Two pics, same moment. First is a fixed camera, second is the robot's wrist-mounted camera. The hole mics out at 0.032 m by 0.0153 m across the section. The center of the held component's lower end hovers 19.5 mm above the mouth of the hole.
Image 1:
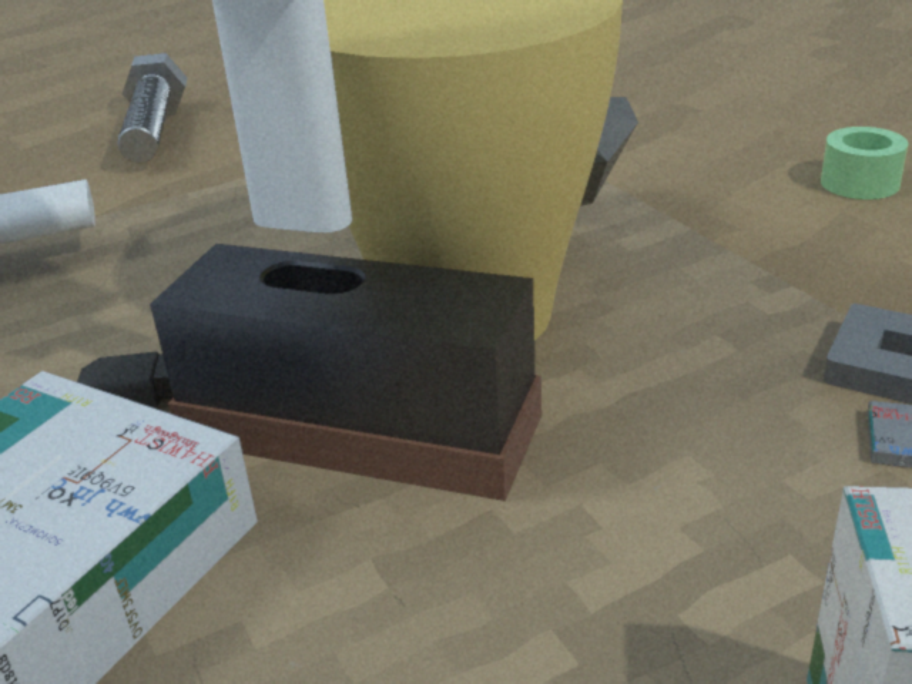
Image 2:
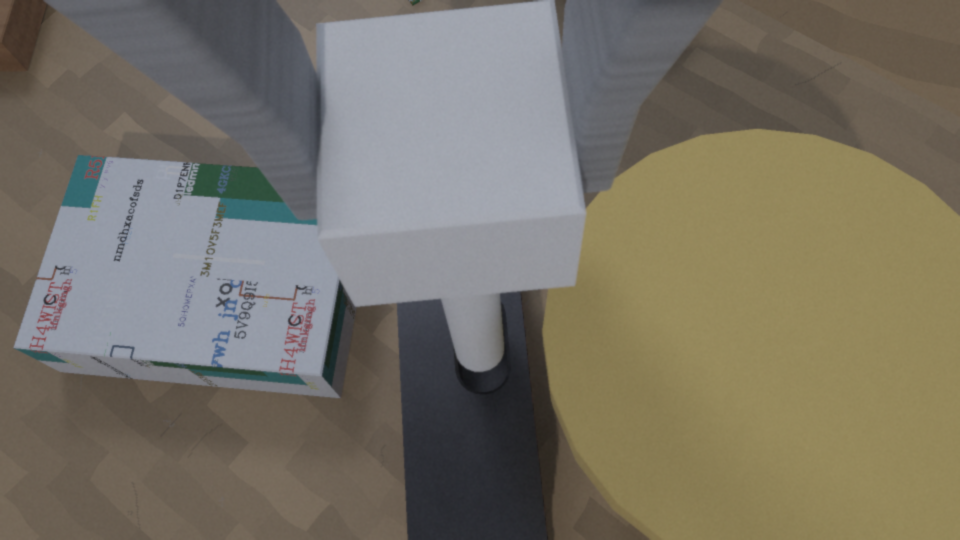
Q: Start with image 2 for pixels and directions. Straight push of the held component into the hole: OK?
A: Yes. It's lined up and straight, so slide it straight in.
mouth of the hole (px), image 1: (312, 276)
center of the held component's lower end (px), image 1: (302, 219)
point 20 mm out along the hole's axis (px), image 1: (302, 217)
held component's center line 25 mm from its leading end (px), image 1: (289, 139)
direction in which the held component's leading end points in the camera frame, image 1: [0.07, 0.84, 0.54]
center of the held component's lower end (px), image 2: (477, 320)
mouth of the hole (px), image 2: (480, 341)
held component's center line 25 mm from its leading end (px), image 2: (472, 289)
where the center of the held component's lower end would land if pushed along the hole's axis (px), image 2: (480, 340)
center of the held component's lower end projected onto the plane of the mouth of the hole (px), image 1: (311, 276)
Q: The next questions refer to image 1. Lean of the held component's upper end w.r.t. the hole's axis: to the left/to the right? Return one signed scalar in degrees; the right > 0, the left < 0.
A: -0.2
